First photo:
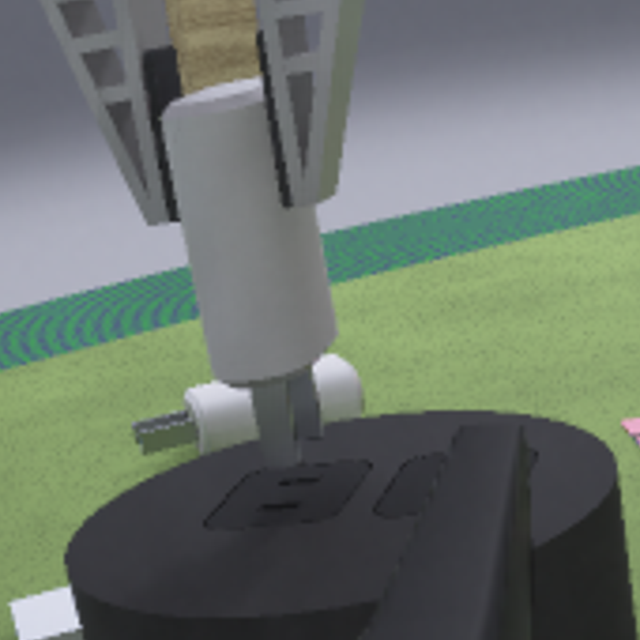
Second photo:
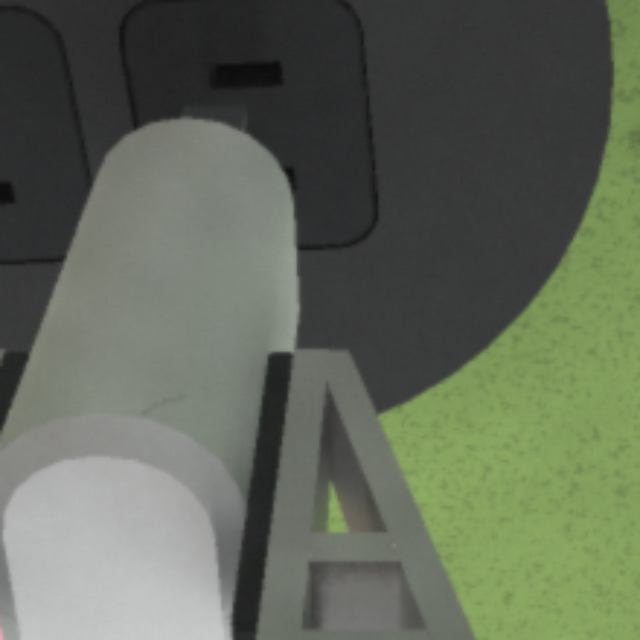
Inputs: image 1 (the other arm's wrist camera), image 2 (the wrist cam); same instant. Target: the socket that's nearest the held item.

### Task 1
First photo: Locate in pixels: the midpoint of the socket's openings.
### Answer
(289, 493)

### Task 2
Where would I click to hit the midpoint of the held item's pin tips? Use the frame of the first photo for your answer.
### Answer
(296, 453)

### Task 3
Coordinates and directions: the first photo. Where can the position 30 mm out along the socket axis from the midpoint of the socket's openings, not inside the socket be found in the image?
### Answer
(259, 330)

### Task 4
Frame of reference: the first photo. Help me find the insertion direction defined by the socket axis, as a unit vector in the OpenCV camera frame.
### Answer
[0.12, 0.93, 0.35]

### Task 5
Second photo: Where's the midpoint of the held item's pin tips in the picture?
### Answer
(220, 166)

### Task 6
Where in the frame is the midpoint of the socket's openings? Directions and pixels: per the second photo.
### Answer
(252, 129)

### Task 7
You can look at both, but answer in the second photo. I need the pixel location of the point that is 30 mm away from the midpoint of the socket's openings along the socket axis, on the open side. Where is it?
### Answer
(222, 289)

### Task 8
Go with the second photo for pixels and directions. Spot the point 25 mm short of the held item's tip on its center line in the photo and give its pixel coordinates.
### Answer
(189, 296)

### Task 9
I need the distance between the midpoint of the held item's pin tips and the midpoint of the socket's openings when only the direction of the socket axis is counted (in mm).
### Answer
7.3

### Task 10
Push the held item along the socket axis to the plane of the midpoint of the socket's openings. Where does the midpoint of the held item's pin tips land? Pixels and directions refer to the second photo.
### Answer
(228, 131)

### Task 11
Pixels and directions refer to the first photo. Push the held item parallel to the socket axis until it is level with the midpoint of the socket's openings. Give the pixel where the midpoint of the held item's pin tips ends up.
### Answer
(304, 492)

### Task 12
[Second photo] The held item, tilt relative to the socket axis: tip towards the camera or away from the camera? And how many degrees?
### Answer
3 degrees away

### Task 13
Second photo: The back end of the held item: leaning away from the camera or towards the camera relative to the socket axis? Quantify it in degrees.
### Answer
3 degrees towards

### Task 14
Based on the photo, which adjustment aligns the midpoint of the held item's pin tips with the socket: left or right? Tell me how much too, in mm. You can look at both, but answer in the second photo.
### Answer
2.5 mm right

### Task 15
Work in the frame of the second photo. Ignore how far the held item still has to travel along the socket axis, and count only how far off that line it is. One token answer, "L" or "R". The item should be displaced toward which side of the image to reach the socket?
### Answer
R

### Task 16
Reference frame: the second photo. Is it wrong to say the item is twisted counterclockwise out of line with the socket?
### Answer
Yes

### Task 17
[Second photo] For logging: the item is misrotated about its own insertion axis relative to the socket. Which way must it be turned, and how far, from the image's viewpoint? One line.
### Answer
counterclockwise 3 degrees
